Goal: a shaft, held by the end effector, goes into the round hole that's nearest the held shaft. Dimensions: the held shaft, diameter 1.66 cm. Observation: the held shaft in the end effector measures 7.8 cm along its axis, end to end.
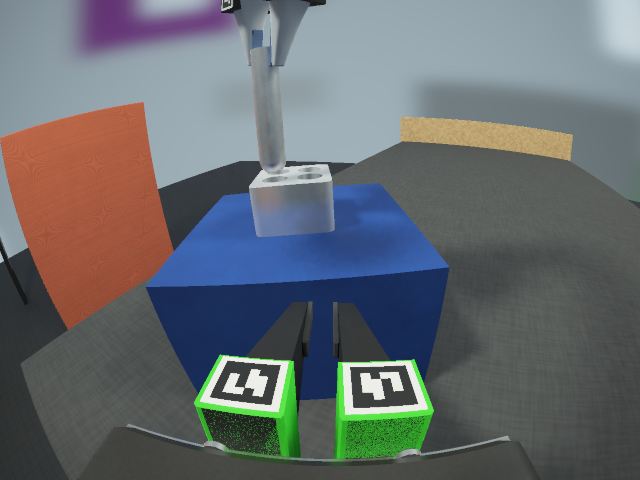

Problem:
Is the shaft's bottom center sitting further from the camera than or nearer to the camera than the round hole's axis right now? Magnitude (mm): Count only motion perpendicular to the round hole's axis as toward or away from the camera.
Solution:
Unclear from this view: somewhere between 14 mm nearer and 1 mm nearer. A closer look or another angle would help.

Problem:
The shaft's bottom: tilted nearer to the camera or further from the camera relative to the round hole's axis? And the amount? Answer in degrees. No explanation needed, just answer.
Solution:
further, 0.1 degrees

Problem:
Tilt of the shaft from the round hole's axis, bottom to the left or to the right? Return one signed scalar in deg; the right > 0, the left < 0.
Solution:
-0.2

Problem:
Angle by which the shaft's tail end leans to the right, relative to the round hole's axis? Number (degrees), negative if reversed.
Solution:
0.2
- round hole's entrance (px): (274, 179)
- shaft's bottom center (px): (274, 173)
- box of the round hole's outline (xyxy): [262, 176, 287, 182]
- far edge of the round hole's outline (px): (274, 176)
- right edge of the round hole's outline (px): (287, 177)
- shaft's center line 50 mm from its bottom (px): (266, 93)
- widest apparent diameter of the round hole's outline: 26 px
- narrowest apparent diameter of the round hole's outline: 6 px
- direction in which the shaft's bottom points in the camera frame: [0.05, 0.91, 0.41]
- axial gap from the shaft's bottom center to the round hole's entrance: 5 mm
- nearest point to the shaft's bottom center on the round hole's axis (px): (274, 171)
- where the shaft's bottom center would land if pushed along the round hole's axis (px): (275, 181)
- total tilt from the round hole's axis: 0.2 degrees
